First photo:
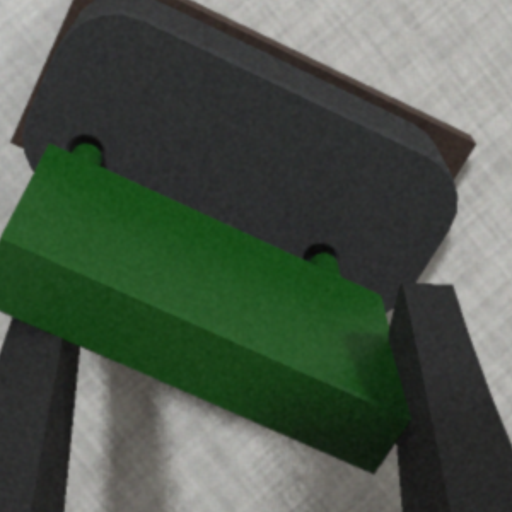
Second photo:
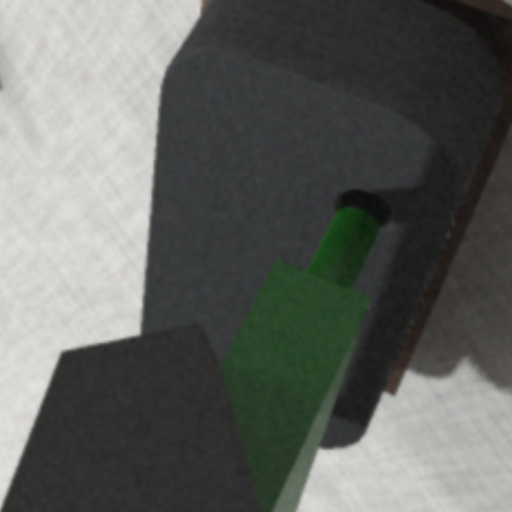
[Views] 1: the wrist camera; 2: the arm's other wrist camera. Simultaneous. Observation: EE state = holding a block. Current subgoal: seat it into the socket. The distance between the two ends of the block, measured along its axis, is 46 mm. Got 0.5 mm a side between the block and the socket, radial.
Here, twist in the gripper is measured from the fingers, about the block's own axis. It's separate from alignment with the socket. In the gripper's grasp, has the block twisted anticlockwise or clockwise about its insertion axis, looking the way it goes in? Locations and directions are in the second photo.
Clockwise
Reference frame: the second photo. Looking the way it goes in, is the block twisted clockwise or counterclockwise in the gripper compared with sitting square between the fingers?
It's twisted clockwise in the gripper.
